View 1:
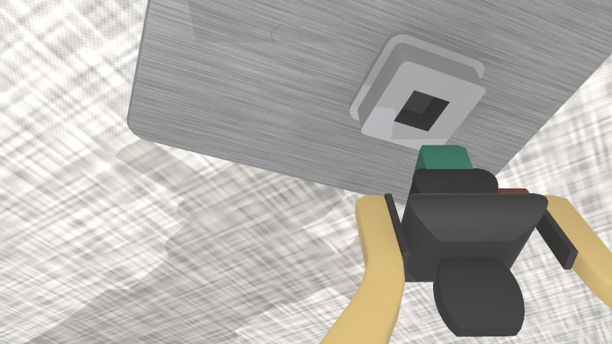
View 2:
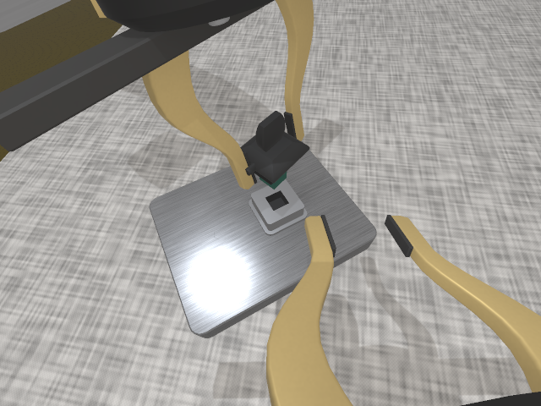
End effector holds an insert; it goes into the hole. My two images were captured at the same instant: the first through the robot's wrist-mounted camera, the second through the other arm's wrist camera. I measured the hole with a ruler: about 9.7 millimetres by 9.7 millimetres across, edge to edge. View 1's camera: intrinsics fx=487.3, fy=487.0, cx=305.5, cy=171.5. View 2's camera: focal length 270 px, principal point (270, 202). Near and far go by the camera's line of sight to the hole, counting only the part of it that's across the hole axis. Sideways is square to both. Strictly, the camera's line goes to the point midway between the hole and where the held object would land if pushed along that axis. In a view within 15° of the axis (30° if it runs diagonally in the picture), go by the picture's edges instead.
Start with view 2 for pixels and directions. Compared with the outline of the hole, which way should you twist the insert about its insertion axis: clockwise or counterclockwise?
Twist it clockwise.
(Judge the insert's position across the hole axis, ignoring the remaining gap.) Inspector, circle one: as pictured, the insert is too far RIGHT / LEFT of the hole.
Left
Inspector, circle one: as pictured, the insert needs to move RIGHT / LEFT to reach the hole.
Right
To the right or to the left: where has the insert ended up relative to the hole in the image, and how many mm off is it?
To the left, 1.4 mm
